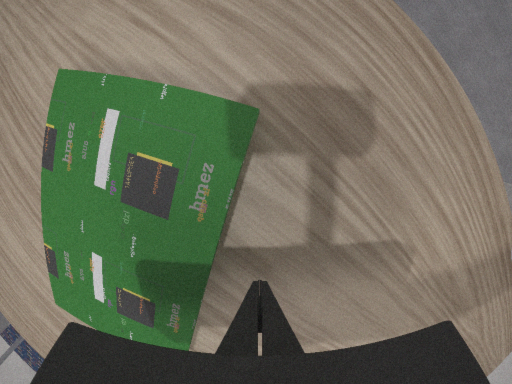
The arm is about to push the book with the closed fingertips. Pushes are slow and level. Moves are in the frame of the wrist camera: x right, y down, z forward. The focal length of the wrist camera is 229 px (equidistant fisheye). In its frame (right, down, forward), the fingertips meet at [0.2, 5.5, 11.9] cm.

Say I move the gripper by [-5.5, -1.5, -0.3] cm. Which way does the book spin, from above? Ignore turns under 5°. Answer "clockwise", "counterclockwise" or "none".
none
